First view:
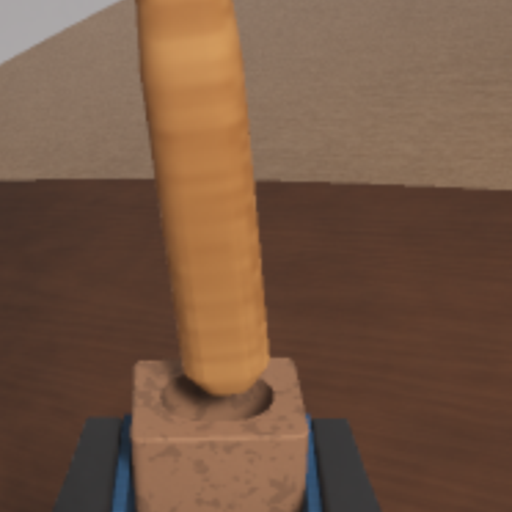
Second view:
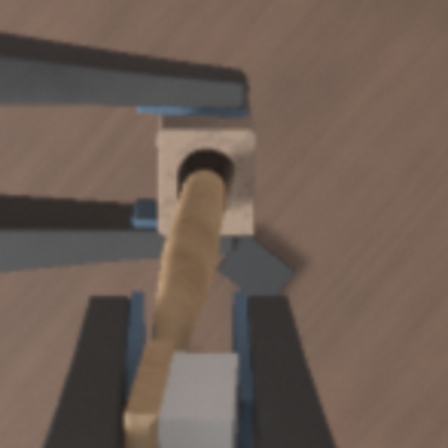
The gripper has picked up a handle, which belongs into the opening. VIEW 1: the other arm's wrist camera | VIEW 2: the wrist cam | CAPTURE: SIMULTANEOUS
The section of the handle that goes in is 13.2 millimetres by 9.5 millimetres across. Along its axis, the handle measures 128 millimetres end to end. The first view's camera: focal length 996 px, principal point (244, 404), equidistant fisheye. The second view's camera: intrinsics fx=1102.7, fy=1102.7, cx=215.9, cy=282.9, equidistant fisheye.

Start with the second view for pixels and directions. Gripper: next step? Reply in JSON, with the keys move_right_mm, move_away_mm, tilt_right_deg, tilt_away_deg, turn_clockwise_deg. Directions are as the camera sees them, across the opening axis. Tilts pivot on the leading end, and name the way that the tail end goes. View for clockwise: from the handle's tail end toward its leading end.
{"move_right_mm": 0.4, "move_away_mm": -1.7, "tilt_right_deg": 4, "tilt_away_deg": 6, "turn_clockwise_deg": 0}
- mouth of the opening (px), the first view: (217, 395)
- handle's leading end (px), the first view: (228, 383)
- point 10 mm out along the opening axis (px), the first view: (217, 339)
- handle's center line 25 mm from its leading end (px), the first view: (211, 241)
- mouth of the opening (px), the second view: (206, 184)
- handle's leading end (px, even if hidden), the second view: (205, 194)
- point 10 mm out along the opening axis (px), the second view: (207, 199)
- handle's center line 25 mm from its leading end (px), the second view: (198, 224)
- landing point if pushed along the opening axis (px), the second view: (205, 190)
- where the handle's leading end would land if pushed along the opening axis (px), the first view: (228, 396)
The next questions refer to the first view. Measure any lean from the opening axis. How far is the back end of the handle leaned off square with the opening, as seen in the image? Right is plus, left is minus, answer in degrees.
-5.9°
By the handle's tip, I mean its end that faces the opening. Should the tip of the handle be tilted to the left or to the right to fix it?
The tip should be tilted to the left.
